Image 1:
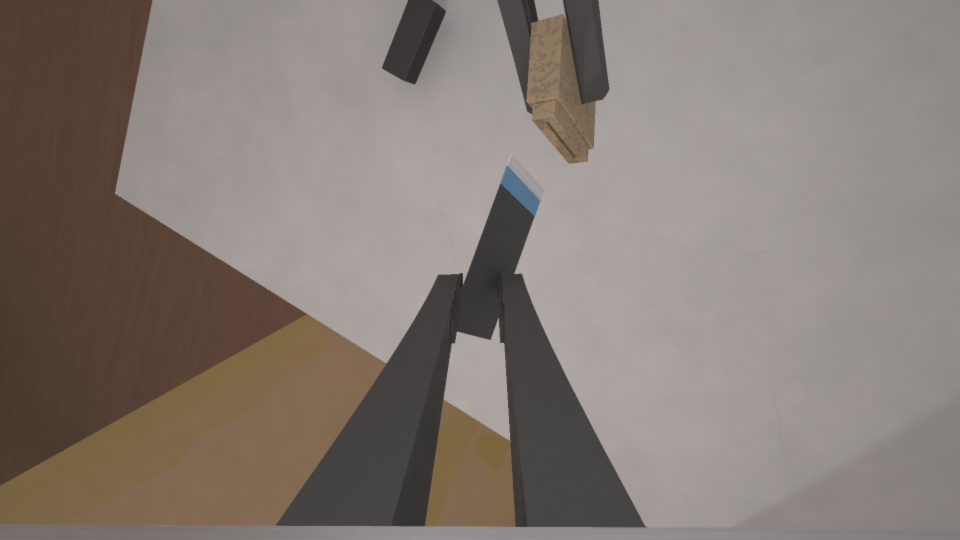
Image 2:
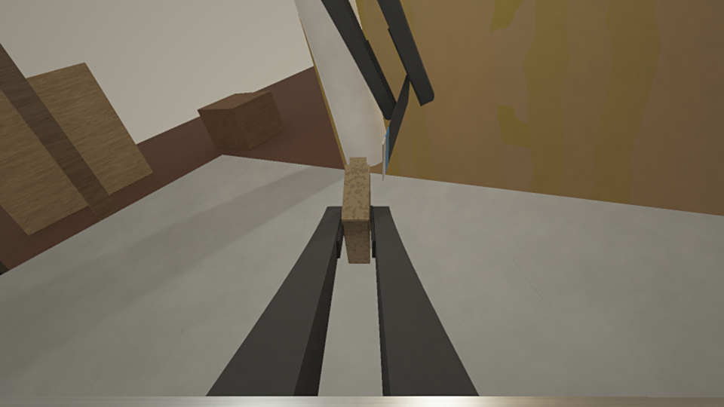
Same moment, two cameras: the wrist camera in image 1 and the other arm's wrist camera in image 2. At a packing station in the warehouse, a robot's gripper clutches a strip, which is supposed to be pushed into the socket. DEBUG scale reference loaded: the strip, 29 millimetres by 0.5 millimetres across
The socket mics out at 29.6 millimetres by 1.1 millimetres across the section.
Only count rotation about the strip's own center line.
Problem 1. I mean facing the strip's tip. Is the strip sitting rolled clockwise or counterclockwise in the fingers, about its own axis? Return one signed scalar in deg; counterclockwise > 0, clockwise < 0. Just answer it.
-28
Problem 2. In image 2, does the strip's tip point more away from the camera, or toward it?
Toward
